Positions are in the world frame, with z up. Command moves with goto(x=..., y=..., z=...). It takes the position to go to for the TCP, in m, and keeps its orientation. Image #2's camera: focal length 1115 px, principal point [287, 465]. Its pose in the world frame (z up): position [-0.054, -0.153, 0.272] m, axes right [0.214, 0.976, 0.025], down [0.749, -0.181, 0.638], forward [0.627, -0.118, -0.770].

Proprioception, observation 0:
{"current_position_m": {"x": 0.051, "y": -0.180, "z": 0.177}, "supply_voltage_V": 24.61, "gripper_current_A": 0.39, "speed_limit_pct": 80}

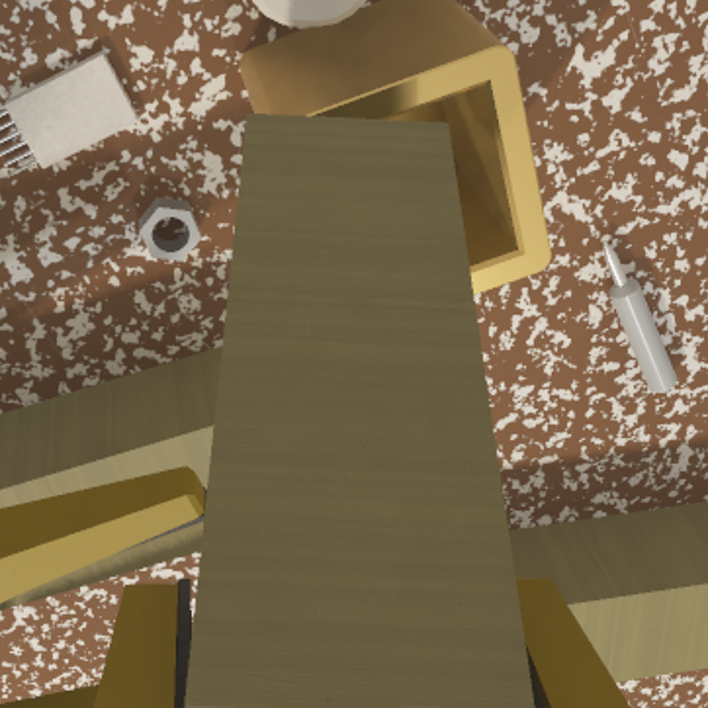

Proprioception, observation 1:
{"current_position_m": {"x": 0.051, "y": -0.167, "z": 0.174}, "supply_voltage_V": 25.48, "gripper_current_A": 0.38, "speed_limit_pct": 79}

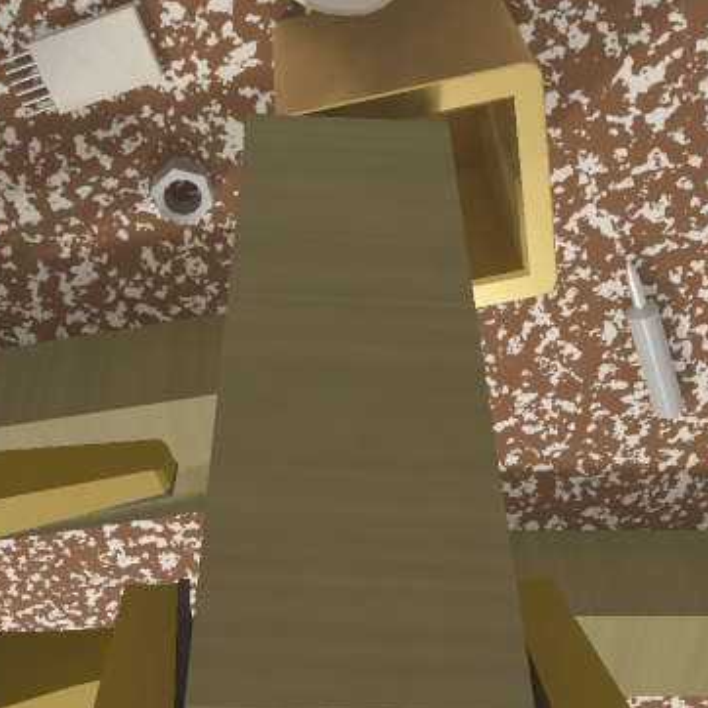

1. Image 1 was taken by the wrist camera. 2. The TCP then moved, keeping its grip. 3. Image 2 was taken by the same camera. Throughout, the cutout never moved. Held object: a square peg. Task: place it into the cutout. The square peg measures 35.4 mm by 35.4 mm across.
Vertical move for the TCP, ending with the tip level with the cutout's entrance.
goto(x=0.051, y=-0.167, z=0.170)

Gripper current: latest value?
0.38 A
